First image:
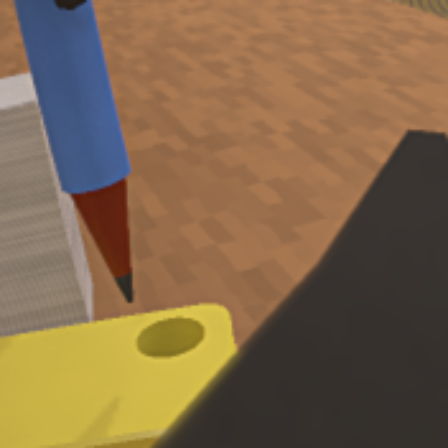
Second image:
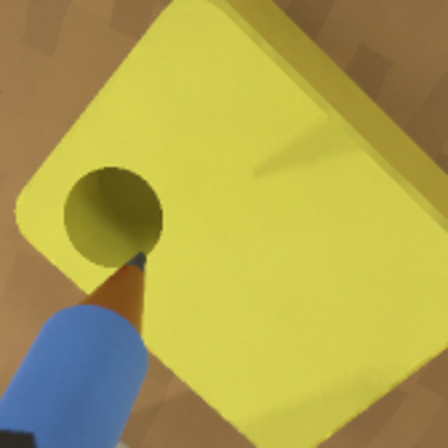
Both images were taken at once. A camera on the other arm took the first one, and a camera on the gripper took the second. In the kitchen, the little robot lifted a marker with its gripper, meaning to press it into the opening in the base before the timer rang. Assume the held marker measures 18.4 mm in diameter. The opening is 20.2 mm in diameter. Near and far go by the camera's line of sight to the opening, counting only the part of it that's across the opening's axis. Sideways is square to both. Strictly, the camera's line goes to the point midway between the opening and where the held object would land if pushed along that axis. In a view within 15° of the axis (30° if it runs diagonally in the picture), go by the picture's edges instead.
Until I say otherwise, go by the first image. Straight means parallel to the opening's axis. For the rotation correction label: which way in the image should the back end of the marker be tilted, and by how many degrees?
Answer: Right, 3.1°

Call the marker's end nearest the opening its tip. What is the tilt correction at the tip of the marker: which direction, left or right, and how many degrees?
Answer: Left, 3.1°

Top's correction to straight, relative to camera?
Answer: 5.8° toward the camera.

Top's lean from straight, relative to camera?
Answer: 5.8° away from the camera.

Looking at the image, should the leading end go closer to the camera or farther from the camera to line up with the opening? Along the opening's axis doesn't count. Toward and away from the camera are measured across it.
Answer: Farther

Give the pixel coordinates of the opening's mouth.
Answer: (170, 337)

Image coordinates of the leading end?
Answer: (130, 301)

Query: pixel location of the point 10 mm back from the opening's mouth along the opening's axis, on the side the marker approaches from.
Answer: (163, 306)

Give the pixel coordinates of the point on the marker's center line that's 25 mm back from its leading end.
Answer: (105, 215)

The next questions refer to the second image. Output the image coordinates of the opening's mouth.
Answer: (112, 219)

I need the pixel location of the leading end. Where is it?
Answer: (141, 256)

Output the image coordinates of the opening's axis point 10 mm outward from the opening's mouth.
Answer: (100, 235)

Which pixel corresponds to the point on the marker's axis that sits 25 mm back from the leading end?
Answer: (107, 325)

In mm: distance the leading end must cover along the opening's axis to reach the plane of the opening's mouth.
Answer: 16 mm

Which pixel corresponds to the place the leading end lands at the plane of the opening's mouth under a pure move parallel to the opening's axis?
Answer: (159, 227)

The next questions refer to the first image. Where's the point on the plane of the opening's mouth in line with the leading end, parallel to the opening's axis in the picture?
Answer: (142, 351)

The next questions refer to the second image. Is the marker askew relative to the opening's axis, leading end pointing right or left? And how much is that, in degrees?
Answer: 0.1° right
